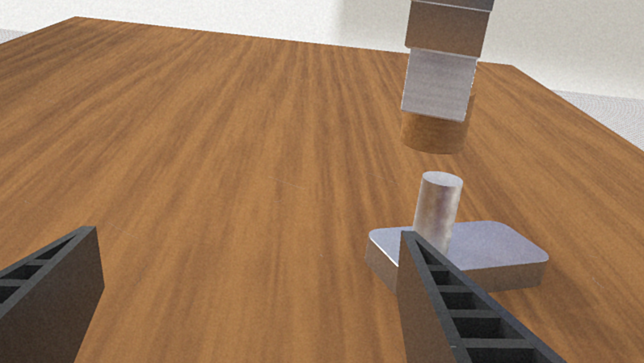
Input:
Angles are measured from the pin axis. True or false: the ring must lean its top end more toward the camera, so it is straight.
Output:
False

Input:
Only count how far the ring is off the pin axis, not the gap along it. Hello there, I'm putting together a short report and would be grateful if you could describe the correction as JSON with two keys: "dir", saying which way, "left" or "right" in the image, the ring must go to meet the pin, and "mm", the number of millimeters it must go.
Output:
{"dir": "right", "mm": 7}

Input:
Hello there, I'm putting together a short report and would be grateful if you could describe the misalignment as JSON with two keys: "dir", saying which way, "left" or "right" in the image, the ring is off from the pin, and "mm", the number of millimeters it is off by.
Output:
{"dir": "left", "mm": 7}
